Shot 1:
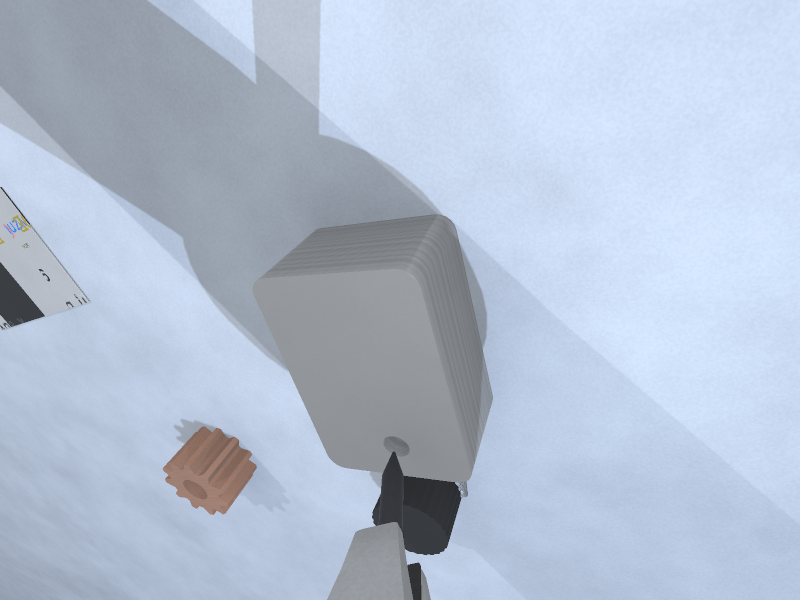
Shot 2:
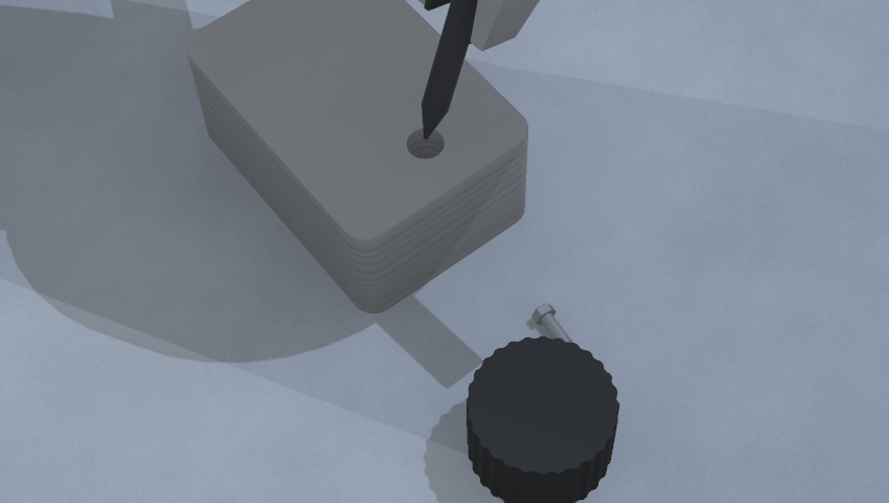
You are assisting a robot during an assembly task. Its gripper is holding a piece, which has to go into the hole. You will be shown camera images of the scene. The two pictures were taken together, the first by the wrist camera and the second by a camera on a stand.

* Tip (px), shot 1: (393, 452)
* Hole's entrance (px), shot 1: (396, 446)
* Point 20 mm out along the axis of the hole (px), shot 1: (368, 505)
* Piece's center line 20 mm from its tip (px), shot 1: (391, 511)
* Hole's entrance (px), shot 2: (425, 143)
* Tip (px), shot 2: (425, 137)
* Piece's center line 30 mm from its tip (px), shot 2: (459, 24)
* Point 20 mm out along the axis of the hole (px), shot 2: (422, 85)
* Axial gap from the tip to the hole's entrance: 2 mm
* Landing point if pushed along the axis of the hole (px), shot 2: (425, 143)
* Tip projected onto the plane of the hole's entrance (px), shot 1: (396, 446)

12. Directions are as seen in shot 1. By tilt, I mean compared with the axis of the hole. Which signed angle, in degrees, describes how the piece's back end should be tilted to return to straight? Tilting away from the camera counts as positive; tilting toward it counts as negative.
+12°

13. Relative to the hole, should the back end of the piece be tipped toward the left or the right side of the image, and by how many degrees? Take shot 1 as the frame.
Toward the left side, 16 degrees

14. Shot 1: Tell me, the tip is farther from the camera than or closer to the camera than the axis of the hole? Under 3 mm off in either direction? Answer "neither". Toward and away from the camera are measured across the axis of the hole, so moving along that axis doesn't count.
neither
